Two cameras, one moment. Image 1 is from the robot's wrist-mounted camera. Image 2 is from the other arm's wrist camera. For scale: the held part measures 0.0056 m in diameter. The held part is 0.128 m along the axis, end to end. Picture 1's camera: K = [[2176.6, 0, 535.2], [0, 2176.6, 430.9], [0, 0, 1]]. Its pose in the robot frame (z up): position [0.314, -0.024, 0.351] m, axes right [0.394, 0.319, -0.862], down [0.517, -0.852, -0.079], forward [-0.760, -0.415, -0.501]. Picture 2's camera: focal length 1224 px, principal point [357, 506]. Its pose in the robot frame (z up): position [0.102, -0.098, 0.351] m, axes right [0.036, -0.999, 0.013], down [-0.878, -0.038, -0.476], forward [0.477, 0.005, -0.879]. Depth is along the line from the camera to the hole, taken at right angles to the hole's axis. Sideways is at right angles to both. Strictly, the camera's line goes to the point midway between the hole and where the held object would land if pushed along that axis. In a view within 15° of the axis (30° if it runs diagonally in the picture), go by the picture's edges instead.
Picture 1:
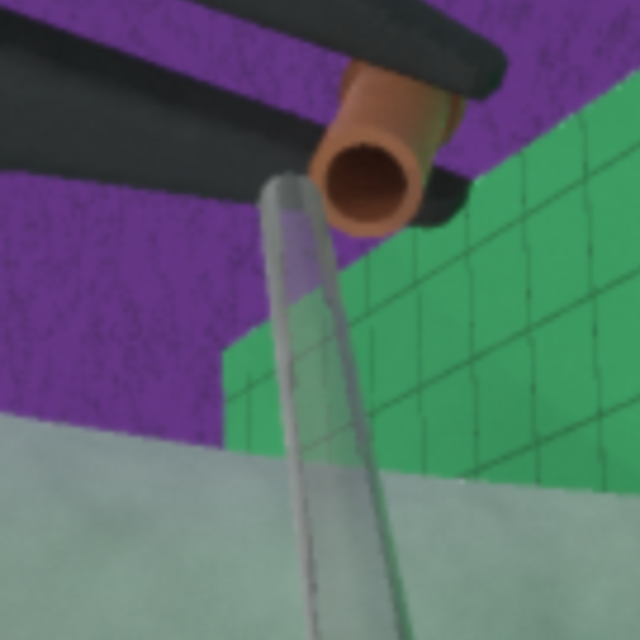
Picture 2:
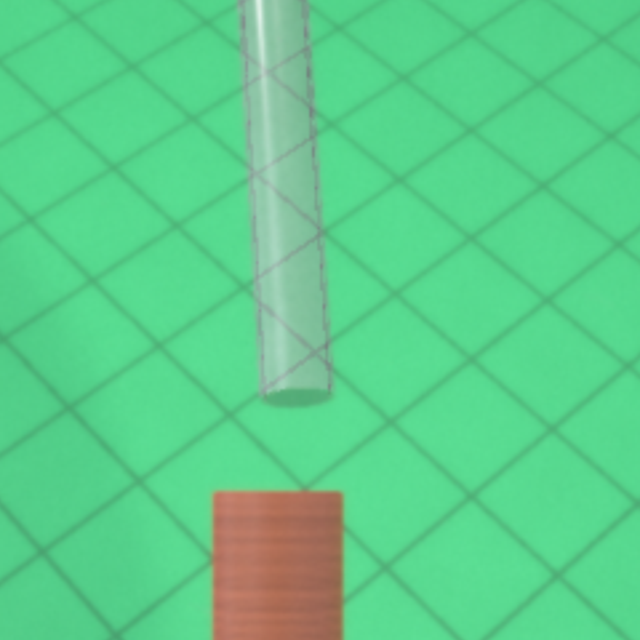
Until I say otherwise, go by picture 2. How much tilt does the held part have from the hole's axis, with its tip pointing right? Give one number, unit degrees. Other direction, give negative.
3

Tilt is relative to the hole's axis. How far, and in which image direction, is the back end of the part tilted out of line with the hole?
3° to the left

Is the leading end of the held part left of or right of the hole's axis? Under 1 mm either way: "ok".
right

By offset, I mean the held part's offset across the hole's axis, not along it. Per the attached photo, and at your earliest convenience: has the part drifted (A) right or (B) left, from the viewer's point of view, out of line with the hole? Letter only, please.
A

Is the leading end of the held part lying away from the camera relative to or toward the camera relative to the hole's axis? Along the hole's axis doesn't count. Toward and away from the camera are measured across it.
toward

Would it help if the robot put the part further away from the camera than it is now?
Yes

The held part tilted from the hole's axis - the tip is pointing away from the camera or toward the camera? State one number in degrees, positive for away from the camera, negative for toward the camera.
-11

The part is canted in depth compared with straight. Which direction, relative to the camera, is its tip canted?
Toward the camera
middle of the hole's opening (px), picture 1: [365, 183]
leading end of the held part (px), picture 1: [291, 204]
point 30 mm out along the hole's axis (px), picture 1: [319, 292]
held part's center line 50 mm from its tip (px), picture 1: [325, 416]
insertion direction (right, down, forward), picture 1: [0.05, -0.38, 0.92]
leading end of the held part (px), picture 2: [297, 398]
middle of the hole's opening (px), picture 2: [277, 491]
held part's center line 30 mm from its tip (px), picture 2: [274, 27]
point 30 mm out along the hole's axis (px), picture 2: [277, 106]
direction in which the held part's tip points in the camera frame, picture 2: [0.07, 0.98, -0.19]
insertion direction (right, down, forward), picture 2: [0.00, 1.00, -0.01]
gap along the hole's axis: 7 mm
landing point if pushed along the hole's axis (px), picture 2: [297, 490]
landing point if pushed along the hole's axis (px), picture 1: [302, 182]
